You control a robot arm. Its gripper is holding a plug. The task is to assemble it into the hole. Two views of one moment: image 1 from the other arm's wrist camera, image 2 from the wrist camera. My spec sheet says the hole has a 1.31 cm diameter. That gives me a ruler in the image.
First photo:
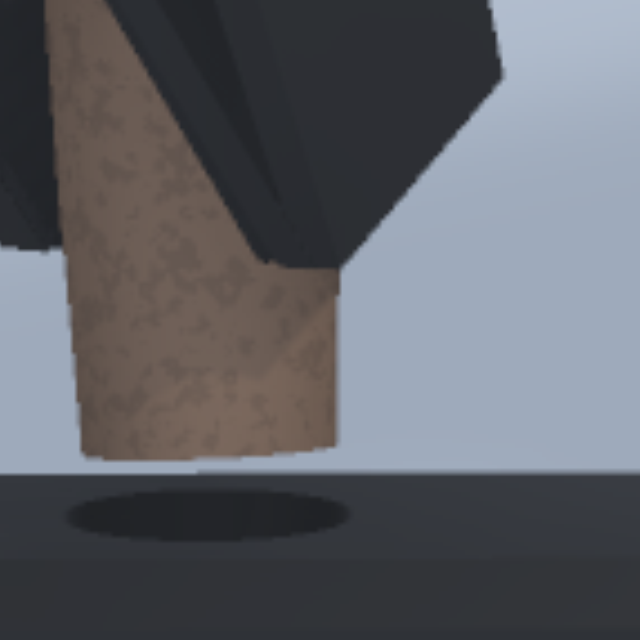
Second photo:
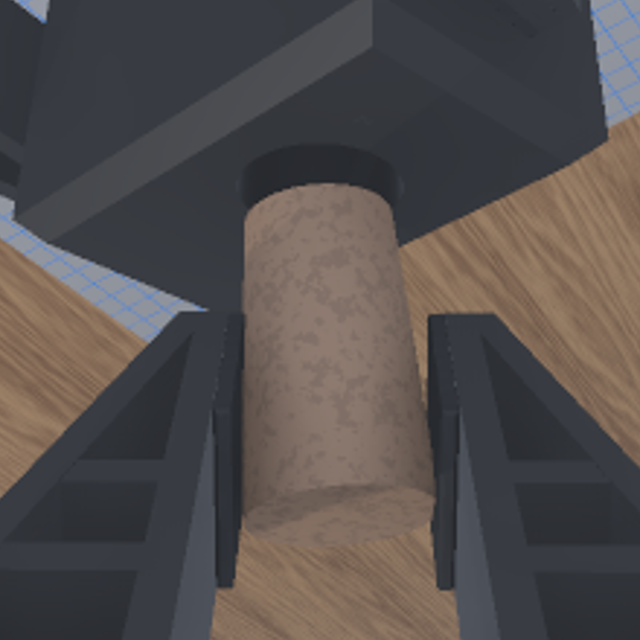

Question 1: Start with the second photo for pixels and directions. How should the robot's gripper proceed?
Swing the plug's tail end 5 deg left, pivoting on its tip. Then slide it straight in.

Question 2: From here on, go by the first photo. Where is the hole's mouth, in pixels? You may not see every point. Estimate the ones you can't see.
[208, 513]

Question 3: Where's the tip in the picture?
[209, 449]

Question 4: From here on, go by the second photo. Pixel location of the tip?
[318, 221]

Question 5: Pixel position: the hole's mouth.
[319, 188]

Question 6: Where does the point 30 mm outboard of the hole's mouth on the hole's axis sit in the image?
[314, 579]

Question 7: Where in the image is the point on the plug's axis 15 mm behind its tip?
[333, 406]

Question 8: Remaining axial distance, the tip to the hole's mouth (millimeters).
2.9 mm

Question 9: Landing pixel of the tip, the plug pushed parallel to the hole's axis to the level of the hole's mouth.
[318, 189]

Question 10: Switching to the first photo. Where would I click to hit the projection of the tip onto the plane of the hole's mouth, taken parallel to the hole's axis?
[210, 513]
